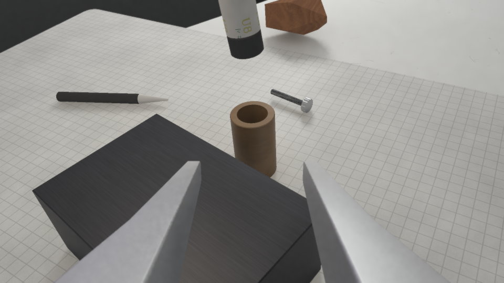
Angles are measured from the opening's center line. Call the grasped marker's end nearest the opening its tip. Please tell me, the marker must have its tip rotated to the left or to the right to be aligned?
To the left.
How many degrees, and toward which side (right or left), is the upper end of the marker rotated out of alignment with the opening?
6.7° to the left
